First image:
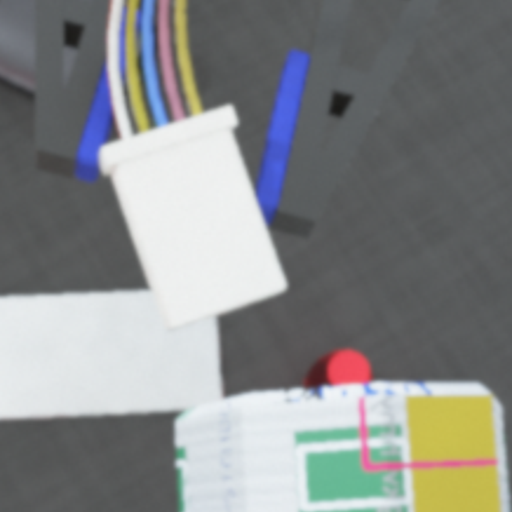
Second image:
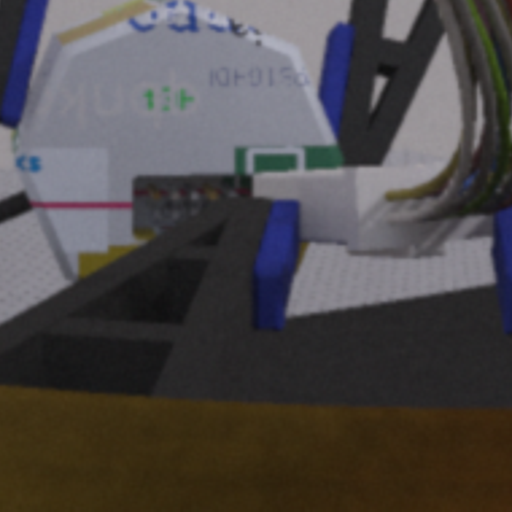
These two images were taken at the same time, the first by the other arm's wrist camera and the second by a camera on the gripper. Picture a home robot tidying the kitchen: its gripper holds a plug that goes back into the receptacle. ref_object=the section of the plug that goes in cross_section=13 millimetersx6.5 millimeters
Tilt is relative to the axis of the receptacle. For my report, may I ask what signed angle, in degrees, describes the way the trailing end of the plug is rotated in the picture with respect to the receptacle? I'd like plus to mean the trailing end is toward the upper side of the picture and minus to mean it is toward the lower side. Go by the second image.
+8°
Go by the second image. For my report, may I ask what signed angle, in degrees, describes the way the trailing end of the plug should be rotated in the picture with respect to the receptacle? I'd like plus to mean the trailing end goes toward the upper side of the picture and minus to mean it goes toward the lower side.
-8°
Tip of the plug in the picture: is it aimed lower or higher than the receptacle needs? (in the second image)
lower
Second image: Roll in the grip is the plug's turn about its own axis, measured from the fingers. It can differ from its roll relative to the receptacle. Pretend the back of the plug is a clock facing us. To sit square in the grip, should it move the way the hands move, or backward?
It should move the way the hands move, 5°.
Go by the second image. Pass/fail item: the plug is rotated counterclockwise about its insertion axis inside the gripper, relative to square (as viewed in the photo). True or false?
True
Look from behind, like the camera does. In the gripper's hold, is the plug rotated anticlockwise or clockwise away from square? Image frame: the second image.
It's rotated anticlockwise by 5 degrees.
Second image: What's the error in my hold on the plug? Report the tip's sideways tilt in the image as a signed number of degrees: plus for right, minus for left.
-18°
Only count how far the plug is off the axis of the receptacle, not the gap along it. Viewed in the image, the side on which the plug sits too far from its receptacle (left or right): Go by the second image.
Right
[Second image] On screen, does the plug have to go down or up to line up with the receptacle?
Down
